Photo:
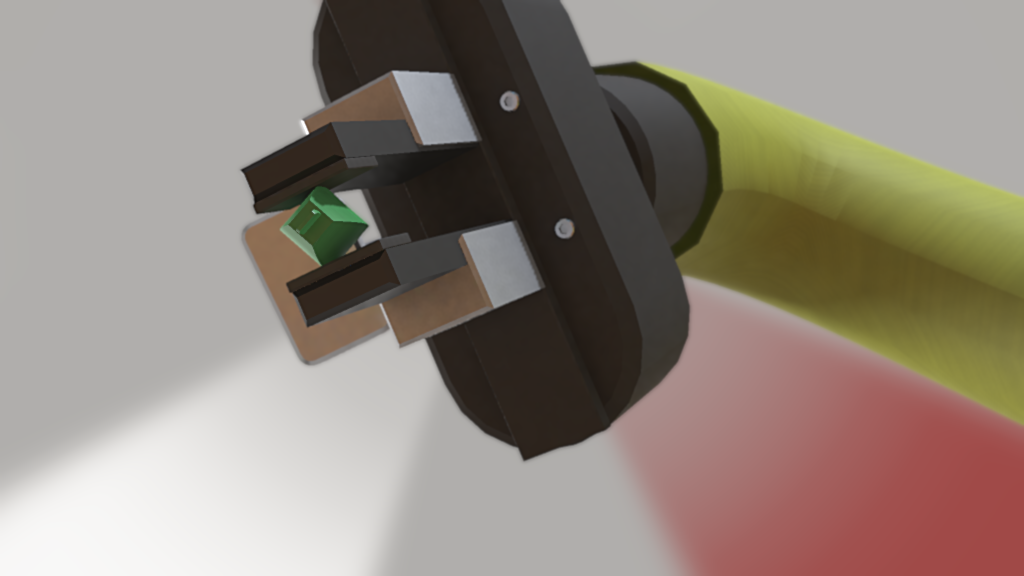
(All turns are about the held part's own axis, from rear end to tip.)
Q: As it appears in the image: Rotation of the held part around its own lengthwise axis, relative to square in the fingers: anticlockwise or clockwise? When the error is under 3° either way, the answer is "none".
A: Anticlockwise

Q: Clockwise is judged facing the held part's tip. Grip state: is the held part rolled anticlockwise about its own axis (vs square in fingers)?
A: Yes

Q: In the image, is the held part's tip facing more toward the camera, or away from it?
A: Toward
